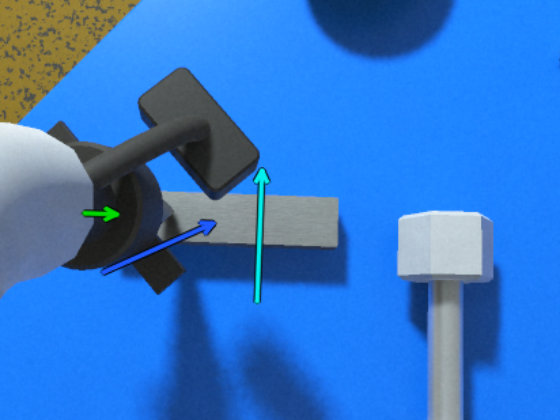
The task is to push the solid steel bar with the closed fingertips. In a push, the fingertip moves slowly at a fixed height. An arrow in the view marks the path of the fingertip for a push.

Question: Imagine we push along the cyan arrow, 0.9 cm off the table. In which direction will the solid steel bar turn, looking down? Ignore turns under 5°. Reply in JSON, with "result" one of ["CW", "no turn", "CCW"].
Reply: {"result": "CCW"}
